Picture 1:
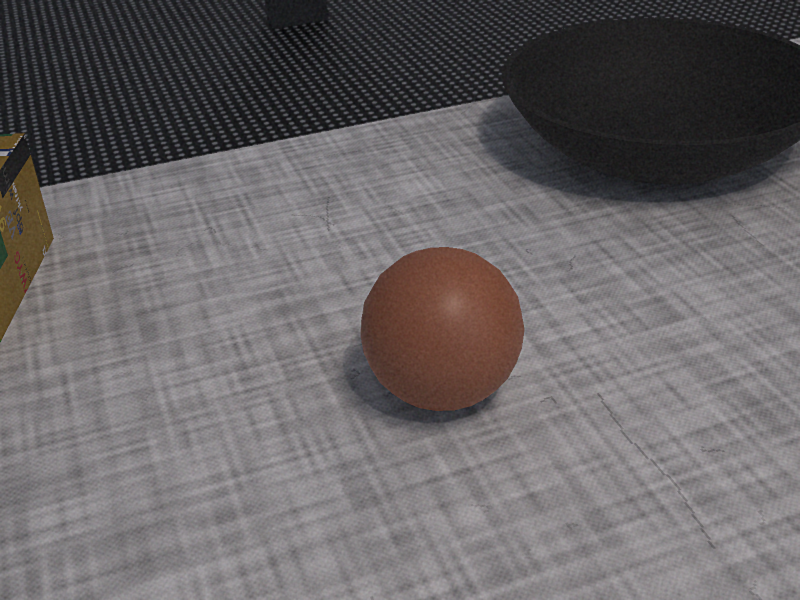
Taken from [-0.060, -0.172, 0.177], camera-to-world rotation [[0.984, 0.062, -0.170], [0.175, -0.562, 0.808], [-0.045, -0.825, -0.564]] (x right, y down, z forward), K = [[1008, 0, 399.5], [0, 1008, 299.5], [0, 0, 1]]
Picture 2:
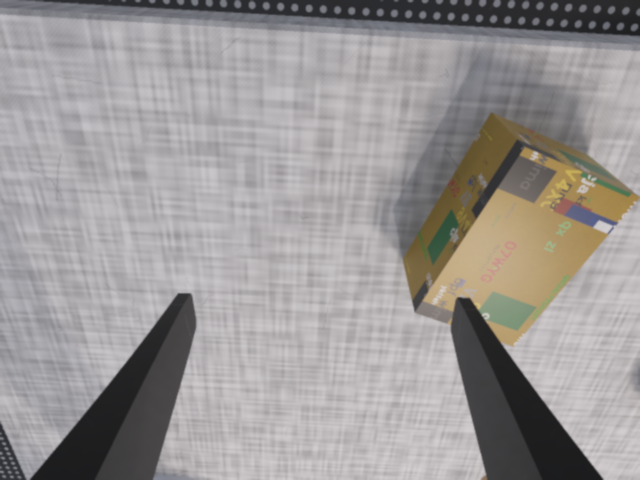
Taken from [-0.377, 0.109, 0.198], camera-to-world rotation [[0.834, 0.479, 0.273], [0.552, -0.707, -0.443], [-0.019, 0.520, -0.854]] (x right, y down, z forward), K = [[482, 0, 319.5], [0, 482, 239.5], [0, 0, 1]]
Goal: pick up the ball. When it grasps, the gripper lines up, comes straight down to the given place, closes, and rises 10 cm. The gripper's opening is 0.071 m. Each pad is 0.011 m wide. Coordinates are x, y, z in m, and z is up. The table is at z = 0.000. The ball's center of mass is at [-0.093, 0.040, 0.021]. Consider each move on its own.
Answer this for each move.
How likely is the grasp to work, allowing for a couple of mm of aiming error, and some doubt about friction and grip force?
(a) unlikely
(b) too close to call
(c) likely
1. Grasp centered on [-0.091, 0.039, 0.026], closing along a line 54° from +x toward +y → c
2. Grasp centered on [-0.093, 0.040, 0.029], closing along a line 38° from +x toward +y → b
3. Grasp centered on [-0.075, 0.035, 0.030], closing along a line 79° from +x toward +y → a
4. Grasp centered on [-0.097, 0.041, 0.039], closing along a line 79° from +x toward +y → a
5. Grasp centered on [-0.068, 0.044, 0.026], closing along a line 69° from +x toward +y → a
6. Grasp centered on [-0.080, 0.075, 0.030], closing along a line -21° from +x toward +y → a
